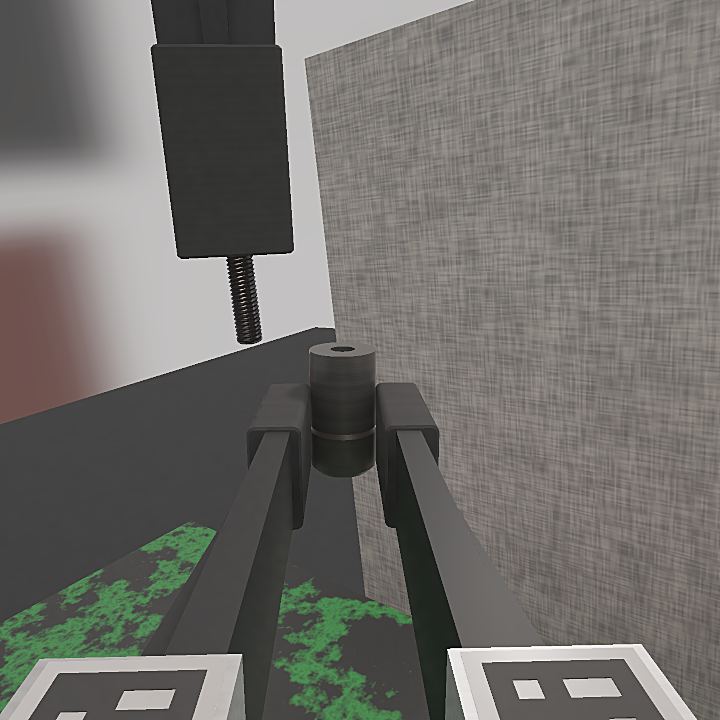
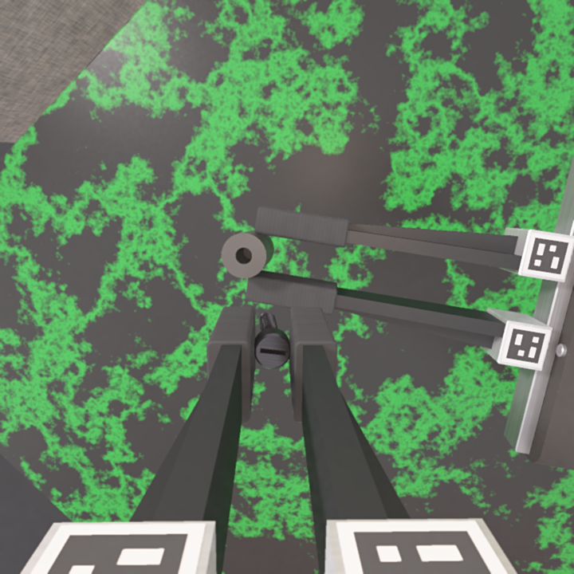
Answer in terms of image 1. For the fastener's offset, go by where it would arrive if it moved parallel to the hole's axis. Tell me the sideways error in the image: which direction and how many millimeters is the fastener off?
Left, 22 mm
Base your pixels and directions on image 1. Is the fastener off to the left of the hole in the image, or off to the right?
It's off to the left.
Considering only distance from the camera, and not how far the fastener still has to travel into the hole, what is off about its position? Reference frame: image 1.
It is too close to the camera
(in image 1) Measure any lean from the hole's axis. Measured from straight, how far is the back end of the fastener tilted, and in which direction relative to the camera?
9.5°, toward the camera
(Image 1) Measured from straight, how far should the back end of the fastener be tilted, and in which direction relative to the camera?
9.5°, away from the camera
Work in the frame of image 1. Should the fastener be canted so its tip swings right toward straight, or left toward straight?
Left
